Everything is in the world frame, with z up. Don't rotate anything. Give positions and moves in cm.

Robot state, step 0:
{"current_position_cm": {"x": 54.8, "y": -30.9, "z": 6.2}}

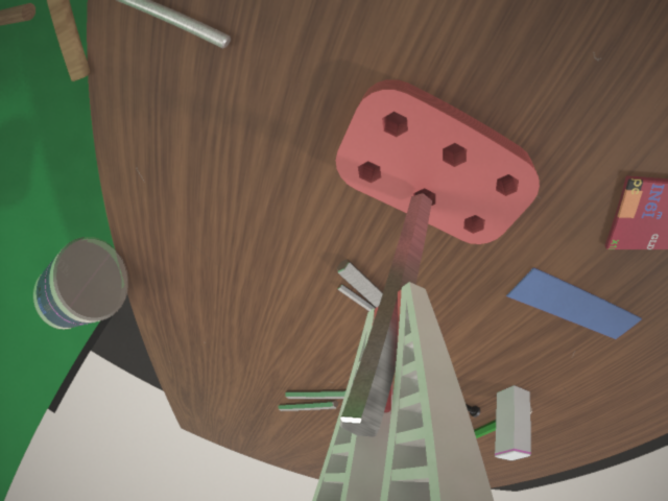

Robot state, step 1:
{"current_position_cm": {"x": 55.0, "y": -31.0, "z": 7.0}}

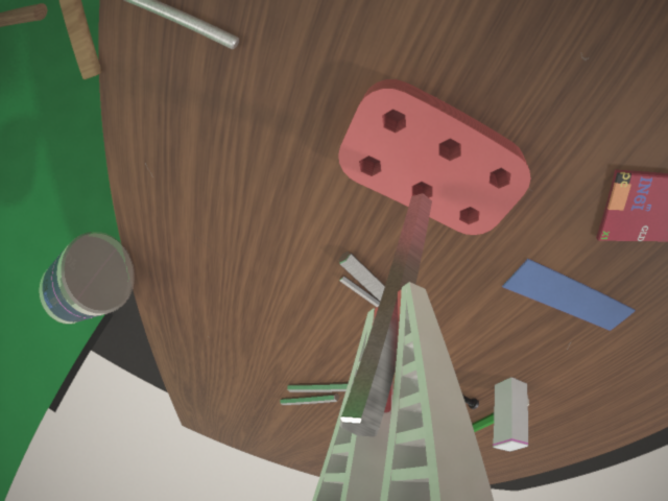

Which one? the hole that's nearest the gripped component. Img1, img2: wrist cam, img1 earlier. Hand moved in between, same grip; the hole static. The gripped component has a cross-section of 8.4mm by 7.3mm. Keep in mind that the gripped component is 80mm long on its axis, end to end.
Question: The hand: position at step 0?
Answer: {"x": 54.8, "y": -30.9, "z": 6.2}
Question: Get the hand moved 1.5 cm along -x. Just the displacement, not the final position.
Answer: {"x": -1.5, "y": 0.0, "z": 0.0}
